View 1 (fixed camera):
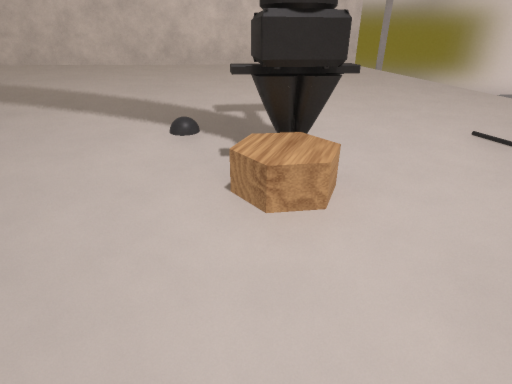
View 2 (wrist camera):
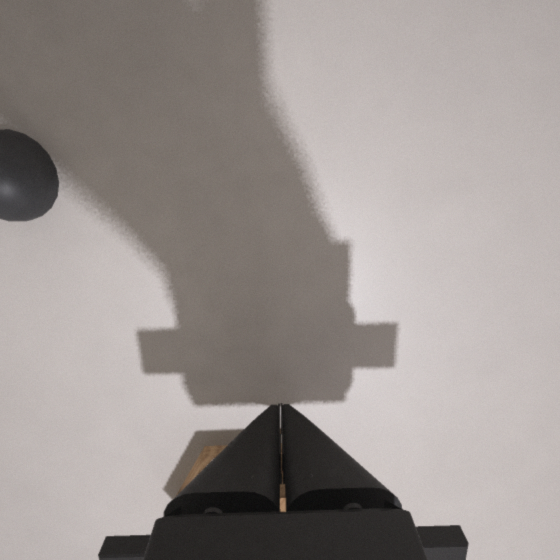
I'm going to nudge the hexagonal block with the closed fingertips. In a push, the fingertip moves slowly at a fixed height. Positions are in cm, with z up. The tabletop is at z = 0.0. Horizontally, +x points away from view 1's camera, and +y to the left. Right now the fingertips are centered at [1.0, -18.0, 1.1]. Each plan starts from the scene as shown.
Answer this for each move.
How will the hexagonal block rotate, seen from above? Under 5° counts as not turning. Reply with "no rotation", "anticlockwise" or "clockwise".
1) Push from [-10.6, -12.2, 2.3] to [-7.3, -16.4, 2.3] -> anticlockwise
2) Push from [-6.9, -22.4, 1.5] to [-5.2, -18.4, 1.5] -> no rotation
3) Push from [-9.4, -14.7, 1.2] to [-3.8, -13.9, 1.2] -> clockwise
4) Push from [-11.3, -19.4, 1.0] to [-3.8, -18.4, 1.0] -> anticlockwise
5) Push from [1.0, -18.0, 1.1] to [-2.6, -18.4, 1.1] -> clockwise
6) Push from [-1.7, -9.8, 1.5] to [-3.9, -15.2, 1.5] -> no rotation
